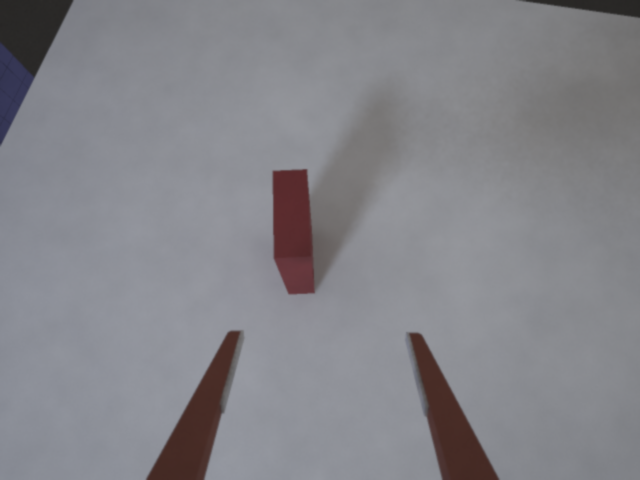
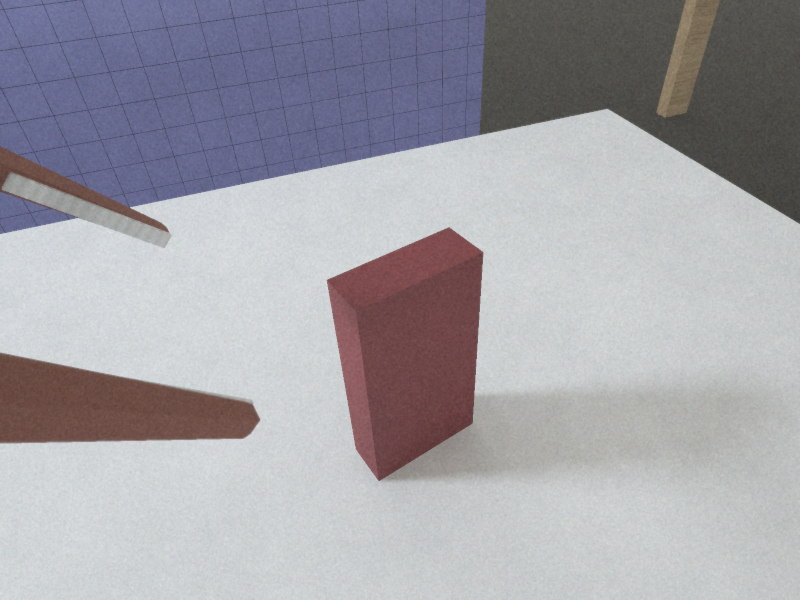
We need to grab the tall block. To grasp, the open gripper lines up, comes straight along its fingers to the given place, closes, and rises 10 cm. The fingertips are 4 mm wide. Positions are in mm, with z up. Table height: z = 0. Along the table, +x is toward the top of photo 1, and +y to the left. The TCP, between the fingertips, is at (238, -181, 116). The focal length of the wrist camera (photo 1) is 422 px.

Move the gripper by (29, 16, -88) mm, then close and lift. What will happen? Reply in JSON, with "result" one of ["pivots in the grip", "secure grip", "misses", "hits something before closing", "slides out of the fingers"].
{"result": "misses"}

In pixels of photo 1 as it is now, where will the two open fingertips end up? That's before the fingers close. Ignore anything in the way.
(247, 300) and (350, 301)

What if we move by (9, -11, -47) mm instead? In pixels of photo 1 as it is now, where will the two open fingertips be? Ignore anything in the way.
(282, 324) and (408, 326)

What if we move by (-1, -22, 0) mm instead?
(300, 335) and (462, 337)

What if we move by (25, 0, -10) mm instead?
(251, 279) and (397, 280)

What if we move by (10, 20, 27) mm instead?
(174, 294) and (359, 296)

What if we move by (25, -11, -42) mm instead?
(283, 292) and (409, 293)

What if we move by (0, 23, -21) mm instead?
(201, 339) and (345, 340)

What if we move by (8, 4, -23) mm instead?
(244, 321) and (385, 323)
